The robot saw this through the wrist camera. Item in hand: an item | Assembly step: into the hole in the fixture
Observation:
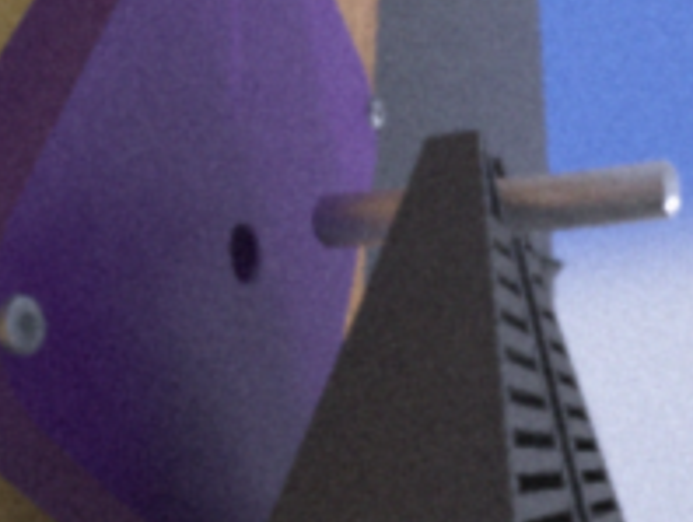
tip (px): (320, 221)
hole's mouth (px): (245, 253)
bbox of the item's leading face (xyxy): [311, 202, 328, 240]
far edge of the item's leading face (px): (328, 221)
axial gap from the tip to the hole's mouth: 9.0 mm
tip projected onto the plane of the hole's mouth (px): (250, 226)
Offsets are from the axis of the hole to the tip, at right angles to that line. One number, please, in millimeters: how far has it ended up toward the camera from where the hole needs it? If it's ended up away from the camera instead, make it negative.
-1.9 mm
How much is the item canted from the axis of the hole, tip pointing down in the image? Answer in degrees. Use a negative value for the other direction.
-1
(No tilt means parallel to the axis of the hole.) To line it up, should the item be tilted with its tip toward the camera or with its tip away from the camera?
Tilt it 3° with its tip toward the camera.
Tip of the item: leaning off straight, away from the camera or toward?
Away
